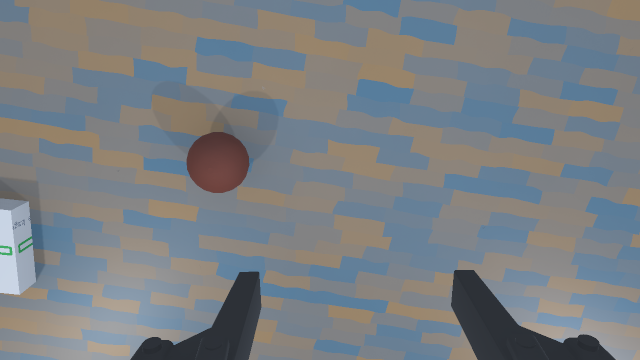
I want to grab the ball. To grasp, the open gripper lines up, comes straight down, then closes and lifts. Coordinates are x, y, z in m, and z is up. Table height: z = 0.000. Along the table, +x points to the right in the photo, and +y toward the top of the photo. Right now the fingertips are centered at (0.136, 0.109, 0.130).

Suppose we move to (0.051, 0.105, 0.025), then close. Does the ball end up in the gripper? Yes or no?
No
